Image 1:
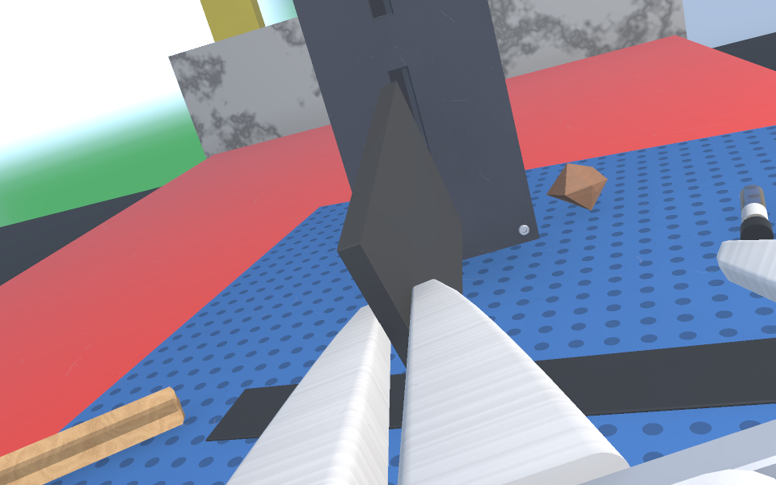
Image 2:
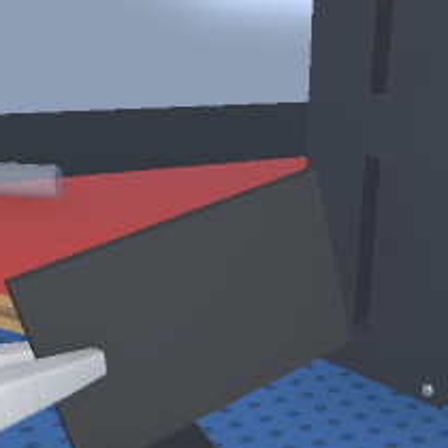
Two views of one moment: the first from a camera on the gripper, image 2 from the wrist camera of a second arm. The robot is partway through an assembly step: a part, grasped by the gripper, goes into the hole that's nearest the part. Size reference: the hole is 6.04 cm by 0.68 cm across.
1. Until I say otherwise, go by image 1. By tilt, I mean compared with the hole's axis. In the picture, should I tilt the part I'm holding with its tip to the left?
Yes
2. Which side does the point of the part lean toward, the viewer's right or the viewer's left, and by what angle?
The viewer's right, 8°
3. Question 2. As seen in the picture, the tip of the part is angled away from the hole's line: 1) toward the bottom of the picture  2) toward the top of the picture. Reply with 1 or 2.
2
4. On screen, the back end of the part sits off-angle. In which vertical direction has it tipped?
Down
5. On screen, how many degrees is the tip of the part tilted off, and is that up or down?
16°, up
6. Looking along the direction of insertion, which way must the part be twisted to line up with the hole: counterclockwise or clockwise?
clockwise
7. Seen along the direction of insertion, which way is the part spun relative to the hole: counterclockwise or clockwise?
It's spun counterclockwise.
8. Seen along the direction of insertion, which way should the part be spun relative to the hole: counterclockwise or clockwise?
It should be spun clockwise.
